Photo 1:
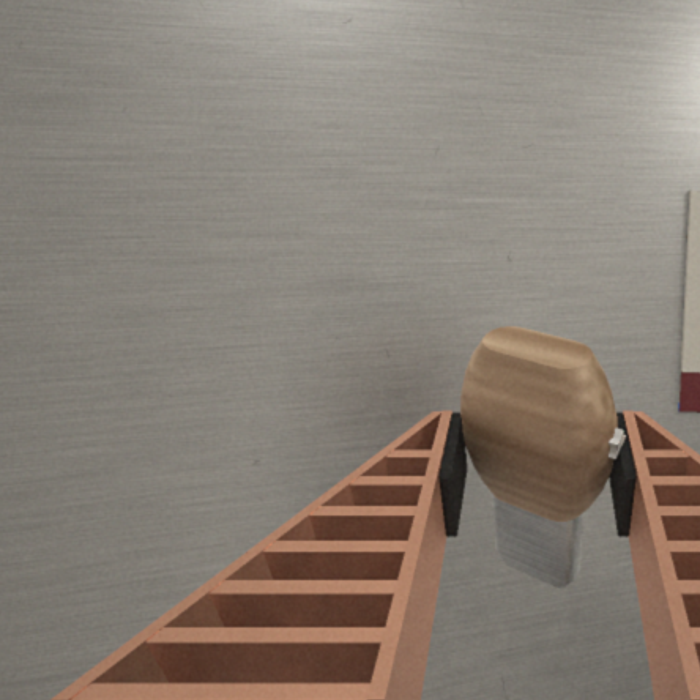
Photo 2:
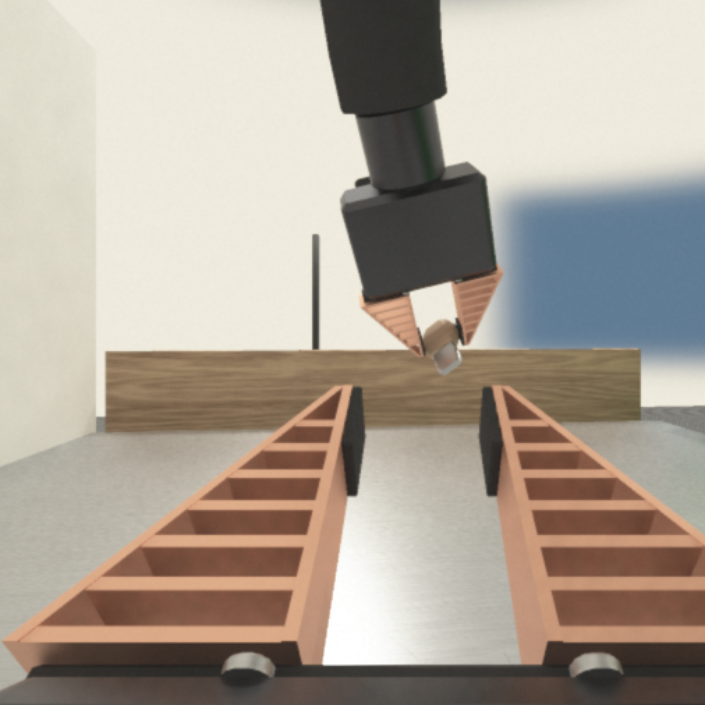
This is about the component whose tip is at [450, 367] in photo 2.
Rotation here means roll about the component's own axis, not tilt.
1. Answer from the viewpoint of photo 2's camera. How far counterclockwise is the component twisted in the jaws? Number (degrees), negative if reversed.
27

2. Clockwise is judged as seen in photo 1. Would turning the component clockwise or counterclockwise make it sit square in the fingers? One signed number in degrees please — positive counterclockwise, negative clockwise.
27

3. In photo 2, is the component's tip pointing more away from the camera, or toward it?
toward

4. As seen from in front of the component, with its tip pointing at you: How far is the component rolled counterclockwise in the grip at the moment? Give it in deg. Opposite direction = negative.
27

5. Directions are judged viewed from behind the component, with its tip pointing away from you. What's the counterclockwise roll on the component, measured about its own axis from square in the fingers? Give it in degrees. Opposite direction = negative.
-27
